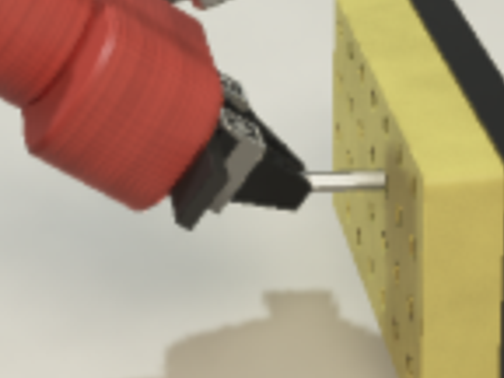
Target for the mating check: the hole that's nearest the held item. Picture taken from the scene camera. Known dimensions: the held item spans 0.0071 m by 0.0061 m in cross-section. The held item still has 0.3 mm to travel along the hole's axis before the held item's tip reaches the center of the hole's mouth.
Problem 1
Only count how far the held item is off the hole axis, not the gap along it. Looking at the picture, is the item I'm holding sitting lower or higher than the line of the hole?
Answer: higher
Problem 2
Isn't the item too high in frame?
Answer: Yes
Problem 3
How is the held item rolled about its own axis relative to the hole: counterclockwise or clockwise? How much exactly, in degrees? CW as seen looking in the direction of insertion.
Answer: Hard to tell from this view: probably between 50° clockwise and 26° counterclockwise. I'd look again from closer, or from another side.
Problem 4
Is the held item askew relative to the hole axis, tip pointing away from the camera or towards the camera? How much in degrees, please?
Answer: Unclear from this view: somewhere between 17° towards and 22° away. A closer look or another angle would help.
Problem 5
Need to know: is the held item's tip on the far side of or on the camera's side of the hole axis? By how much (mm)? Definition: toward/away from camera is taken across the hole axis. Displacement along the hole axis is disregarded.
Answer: Unclear from this view: somewhere between 8.0 mm to the camera's side and 20.0 mm to the far side. A closer look or another angle would help.
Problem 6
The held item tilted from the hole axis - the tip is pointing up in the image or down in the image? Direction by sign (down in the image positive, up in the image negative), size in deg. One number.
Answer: 2
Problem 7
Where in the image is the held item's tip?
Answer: (384, 179)
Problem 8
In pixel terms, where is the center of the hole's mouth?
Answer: (384, 185)
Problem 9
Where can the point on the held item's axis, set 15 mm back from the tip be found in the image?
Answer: (339, 181)
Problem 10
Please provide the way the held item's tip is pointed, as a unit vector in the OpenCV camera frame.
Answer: [0.95, 0.00, 0.31]
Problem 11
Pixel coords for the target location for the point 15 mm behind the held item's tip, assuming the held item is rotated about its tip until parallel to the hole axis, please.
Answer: (339, 182)
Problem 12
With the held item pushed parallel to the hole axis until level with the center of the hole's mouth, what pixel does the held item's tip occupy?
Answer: (385, 179)
